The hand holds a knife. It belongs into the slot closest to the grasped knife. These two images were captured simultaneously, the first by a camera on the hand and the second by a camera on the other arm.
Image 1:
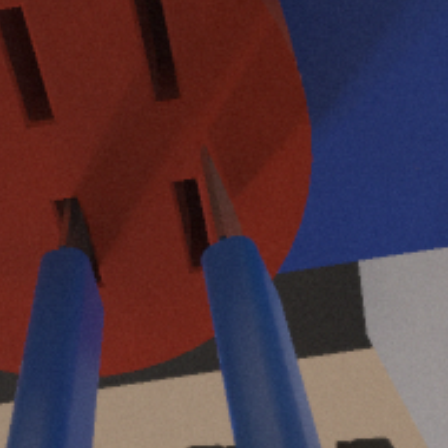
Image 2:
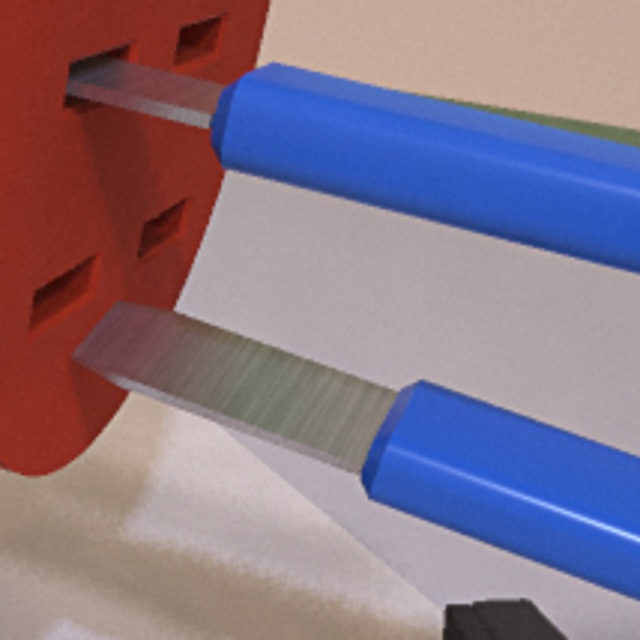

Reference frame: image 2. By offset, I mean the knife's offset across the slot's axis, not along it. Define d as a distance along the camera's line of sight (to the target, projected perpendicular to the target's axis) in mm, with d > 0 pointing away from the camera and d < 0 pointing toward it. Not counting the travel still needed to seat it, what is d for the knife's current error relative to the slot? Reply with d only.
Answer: 13.5
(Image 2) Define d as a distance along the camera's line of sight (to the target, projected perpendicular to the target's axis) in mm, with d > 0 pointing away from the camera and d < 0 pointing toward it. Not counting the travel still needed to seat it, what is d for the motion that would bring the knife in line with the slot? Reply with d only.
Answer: -13.5
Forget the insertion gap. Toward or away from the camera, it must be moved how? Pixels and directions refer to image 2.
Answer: Toward the camera
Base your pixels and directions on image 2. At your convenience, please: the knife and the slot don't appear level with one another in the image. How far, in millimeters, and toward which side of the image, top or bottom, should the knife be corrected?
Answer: Toward the top, 3.1 mm
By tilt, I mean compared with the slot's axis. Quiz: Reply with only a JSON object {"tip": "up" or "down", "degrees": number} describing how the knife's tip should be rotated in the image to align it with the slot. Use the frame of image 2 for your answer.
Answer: {"tip": "down", "degrees": 3.9}
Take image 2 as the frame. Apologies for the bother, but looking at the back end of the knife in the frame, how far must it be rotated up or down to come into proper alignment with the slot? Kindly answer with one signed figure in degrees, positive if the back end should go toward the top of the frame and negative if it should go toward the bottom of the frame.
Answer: +3.9°
